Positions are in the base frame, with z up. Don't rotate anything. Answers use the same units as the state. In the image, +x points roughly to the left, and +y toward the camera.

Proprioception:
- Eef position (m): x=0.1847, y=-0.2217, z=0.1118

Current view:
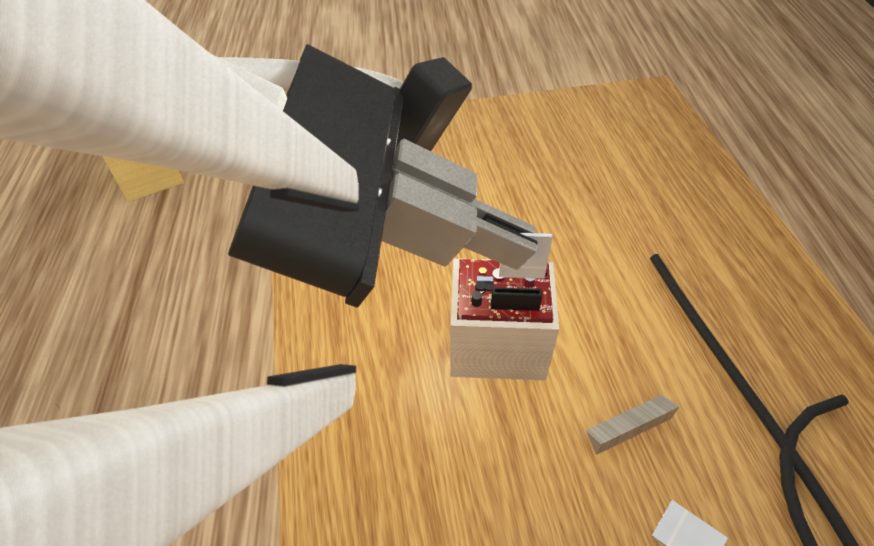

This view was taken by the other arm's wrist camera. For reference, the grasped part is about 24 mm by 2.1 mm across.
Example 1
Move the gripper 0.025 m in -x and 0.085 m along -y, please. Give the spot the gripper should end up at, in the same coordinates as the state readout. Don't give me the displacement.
x=0.1597, y=-0.3067, z=0.1118
